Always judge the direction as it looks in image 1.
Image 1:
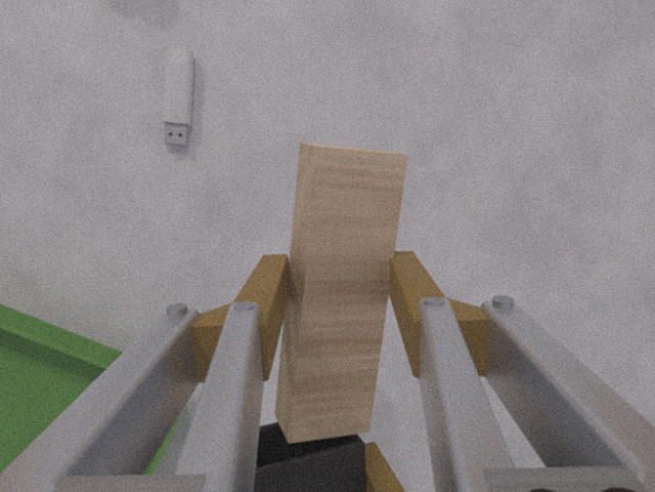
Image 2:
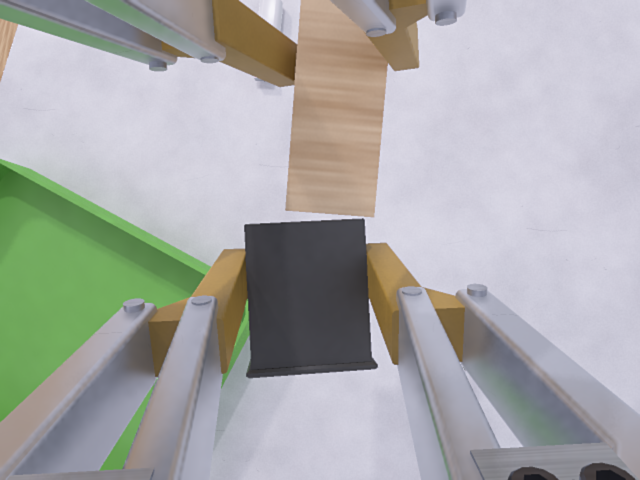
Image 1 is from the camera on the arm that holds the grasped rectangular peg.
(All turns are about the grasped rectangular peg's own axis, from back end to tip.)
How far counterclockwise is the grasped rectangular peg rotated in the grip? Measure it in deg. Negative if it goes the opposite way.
22

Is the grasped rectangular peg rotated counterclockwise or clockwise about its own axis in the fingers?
Counterclockwise
